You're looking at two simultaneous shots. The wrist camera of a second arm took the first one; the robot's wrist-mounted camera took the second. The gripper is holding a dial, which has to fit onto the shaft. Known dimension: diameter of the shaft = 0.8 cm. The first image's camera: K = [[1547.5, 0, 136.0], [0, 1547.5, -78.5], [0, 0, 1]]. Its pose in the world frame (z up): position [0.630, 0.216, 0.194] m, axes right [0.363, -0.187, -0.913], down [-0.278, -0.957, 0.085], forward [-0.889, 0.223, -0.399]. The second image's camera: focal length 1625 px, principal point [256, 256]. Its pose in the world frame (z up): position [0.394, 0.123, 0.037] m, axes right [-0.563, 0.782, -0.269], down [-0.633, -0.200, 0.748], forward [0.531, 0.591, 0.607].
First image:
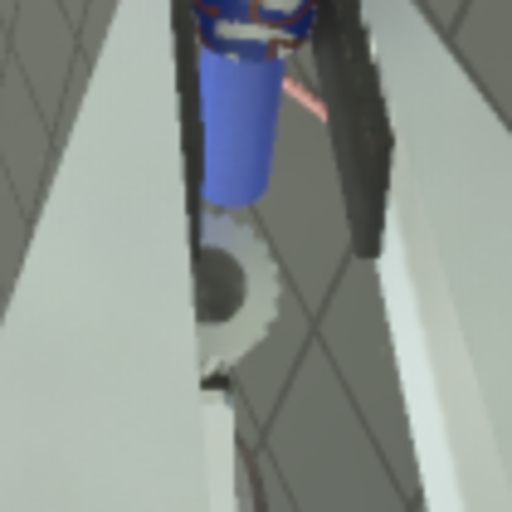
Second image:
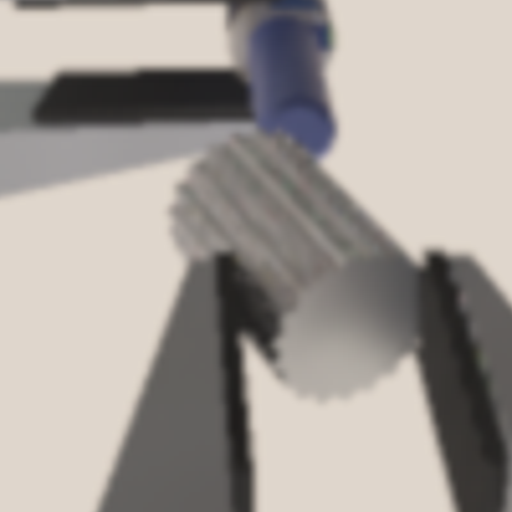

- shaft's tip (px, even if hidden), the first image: [229, 182]
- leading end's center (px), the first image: [208, 284]
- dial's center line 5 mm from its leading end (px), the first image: [198, 295]
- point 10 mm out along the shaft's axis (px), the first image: [222, 242]
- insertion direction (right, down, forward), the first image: [0.03, -0.75, -0.66]
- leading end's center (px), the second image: [241, 200]
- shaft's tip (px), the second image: [298, 136]
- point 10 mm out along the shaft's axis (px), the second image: [307, 182]
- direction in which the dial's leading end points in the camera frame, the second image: [-0.45, -0.52, 0.73]
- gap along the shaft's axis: 8.8 mm
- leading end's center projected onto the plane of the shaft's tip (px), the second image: [237, 159]
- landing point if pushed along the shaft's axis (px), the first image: [214, 231]
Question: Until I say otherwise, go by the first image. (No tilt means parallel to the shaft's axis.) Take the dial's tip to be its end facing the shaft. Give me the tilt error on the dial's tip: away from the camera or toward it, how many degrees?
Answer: Toward the camera, 22°
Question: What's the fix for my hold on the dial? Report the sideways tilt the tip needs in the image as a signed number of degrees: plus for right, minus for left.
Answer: -10°
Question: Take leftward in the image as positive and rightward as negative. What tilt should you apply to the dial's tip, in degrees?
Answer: 10°
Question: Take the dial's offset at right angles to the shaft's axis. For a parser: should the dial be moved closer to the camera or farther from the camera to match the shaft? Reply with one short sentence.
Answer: It should be moved farther from the camera.
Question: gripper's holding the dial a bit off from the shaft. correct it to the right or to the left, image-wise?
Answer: to the right
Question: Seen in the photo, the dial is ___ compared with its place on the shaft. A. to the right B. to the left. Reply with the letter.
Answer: B
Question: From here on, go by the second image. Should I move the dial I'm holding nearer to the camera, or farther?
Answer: I should move it nearer.
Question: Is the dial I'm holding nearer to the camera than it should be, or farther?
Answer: It's farther than it should be.
